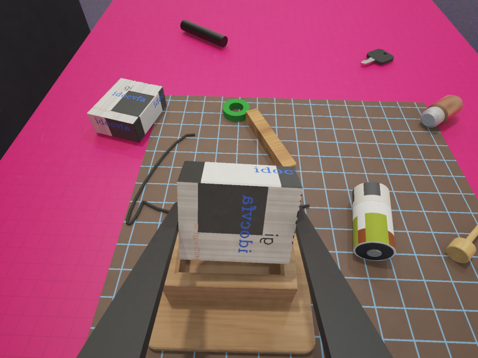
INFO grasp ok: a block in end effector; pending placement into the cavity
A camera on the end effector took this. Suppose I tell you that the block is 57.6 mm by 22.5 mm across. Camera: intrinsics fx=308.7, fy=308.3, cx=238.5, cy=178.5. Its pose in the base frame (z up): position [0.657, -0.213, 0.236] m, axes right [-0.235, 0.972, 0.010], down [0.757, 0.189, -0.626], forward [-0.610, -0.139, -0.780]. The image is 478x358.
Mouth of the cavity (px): (230,252)
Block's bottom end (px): (234,248)
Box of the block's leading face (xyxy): [180, 234, 287, 264]
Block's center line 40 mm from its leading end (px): (239,185)
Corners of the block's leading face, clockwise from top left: (186,234), (282,238), (287,264), (180,259)
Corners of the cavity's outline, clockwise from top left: (183,233), (278,236), (281,273), (178,270)
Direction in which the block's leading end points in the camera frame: [-0.07, 0.89, 0.46]
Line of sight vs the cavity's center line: 25 deg
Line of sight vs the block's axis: 50 deg
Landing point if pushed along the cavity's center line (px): (234,258)
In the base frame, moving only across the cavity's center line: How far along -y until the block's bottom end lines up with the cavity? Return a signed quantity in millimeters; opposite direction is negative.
+3.3
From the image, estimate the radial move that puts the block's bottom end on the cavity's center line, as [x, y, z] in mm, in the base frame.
[-2.6, -3.3, 0.0]
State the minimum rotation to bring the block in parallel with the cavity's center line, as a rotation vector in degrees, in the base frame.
[-2, 24, 0]
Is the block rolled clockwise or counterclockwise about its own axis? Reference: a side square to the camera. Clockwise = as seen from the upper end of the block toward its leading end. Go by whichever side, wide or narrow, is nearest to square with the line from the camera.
Counterclockwise
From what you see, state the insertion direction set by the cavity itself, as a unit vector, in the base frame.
[0.00, 0.00, -1.00]
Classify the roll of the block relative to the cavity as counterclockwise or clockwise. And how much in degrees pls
Counterclockwise, 1 deg
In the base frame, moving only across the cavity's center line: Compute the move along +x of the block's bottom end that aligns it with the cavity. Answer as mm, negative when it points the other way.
-2.6
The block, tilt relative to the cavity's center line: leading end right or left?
Left
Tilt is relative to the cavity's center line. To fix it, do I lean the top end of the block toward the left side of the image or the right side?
Left side
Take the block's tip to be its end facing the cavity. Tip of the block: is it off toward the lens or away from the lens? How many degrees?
Toward the lens, 24°
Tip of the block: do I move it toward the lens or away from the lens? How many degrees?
Away from the lens, 24°
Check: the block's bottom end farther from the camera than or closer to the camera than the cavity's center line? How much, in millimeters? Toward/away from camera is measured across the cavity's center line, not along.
Closer, 3.4 mm
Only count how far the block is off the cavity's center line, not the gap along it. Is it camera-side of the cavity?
Yes.
